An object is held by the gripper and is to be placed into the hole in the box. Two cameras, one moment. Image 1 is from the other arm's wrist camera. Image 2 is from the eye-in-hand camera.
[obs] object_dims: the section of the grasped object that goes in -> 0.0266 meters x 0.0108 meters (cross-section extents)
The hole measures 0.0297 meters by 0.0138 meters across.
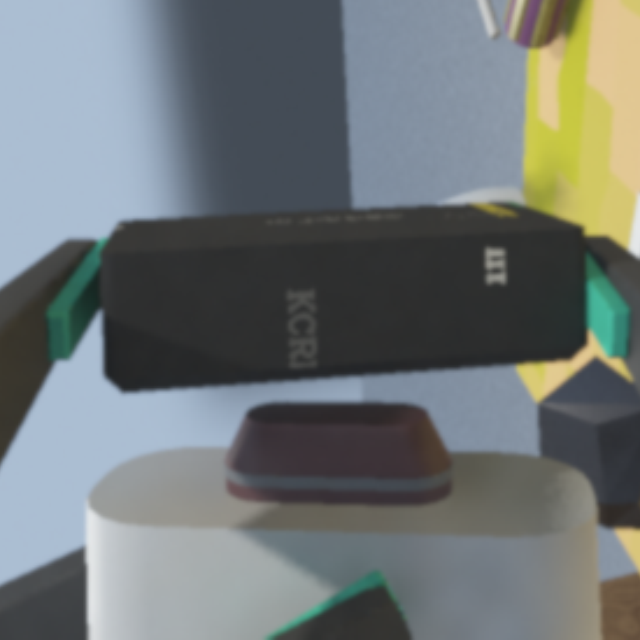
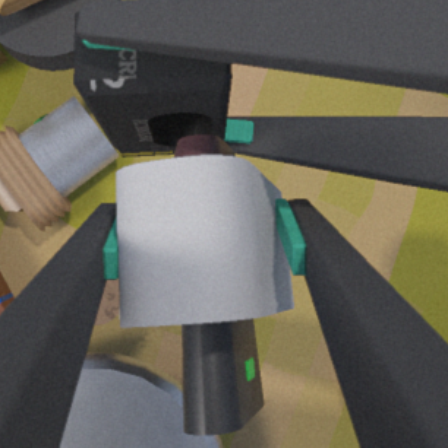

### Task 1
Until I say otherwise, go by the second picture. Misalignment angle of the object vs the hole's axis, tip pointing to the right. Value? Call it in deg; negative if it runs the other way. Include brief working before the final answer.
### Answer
Tip at (207,146)
50 mm back along its center line: (226,401)
If it were straight, that would be at (220,401)
The difference has a component of 5.7 px to the right
At about 5.26 px/mm, that's 5.7 / 5.26 = 1.1 mm
Its tail end leans asin(1.1 / 50) = 1° that way, so its tip points to the left
=> -1
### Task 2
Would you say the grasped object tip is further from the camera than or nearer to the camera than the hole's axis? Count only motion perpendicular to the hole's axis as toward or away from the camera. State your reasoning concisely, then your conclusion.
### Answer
The second picture: tip at (207,146), hole at (181,131)
The first picture: tip at (336,412), hole at (361,356)
Let g be the gap along the axis, d the offset away from the second picture's camera, and s the offset to the right in the second picture
s ≈ 5.6 mm
In the second picture it looks 3.6 mm out along the axis: 0.97 g + 0.26 d - 0.01 s = 3.6
In the first picture it looks -3.1 mm across the axis (right is positive): 0.99 d + 0.17 s = -3.1
Solving: g = 4.9 mm, d = -4.1 mm
=> nearer
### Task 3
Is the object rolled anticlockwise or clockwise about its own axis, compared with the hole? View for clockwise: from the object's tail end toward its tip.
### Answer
anticlockwise
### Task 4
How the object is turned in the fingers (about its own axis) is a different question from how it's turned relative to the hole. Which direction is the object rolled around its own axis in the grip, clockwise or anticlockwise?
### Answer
anticlockwise
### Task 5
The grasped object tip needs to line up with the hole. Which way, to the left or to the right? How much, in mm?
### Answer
5.6 mm left
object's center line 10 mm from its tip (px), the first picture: (338,499)
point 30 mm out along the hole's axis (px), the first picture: (369,600)
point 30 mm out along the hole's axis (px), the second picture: (186,269)
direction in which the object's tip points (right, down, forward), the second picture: [-0.07, -0.95, 0.31]
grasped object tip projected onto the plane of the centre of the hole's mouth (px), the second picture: (206,125)
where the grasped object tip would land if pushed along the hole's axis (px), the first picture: (334,371)
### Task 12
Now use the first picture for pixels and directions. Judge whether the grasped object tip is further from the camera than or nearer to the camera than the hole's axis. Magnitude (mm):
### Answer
6.1 mm nearer
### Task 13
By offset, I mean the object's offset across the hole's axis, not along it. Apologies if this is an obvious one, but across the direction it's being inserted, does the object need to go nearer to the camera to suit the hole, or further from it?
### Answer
further
